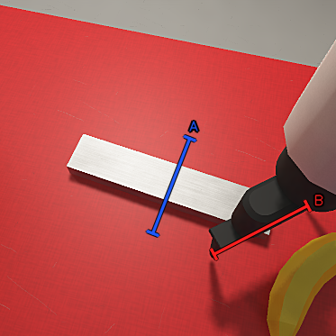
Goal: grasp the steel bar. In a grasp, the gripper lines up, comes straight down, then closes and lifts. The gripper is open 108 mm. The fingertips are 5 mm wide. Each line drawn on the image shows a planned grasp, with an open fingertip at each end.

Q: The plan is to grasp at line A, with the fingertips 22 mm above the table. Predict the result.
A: The fingers miss it, and close on air.
